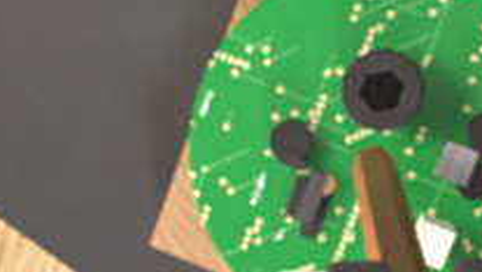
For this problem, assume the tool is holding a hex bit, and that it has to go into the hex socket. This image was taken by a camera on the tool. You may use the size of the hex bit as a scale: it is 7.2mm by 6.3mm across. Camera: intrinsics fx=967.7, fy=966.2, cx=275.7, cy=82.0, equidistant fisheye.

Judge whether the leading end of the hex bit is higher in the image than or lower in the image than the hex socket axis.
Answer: lower
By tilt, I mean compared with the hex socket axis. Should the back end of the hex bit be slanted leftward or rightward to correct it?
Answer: It should be slanted leftward.
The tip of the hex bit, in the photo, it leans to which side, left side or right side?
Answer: left
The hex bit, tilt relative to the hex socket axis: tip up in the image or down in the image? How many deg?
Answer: up, 12°
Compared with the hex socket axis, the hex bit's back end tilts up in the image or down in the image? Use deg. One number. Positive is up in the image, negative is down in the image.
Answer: -12
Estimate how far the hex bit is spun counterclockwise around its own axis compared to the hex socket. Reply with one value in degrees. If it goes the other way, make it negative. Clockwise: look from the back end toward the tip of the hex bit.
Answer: 7
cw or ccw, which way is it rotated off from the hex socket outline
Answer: ccw
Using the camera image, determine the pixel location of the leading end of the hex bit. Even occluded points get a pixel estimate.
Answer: (373,163)
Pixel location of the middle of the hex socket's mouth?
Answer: (382,90)
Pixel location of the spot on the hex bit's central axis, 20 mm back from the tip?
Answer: (384,211)
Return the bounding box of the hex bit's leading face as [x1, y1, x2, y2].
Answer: [355, 147, 391, 180]
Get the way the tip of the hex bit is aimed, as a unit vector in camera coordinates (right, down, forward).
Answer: [0.01, -0.26, 0.96]
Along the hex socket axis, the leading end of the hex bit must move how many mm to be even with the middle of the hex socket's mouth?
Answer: Hard to tell when looking along the axis: roughly 0 to 14 mm. A side view would settle it.
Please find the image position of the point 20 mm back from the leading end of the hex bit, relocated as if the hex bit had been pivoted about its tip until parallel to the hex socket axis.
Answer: (368,182)
